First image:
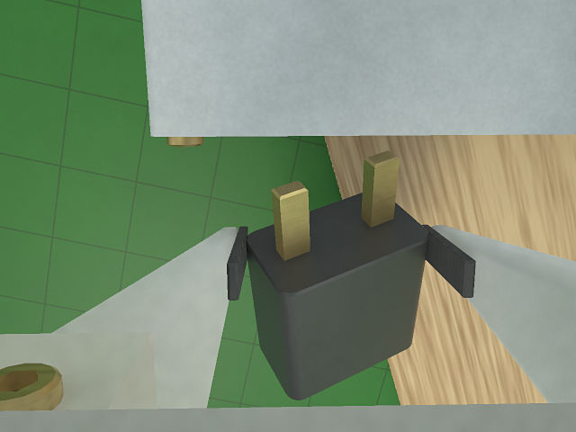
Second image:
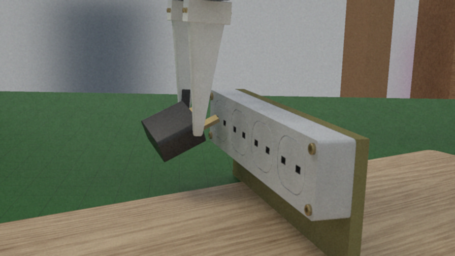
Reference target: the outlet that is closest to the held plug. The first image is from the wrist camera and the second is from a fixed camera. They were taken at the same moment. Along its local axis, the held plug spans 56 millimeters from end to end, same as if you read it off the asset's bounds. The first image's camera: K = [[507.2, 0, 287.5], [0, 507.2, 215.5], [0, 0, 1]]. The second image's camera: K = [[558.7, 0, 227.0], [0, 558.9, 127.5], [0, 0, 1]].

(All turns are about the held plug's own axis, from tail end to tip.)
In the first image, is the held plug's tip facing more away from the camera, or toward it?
Toward
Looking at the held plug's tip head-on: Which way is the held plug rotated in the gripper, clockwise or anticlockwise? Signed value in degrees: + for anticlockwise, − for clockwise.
26
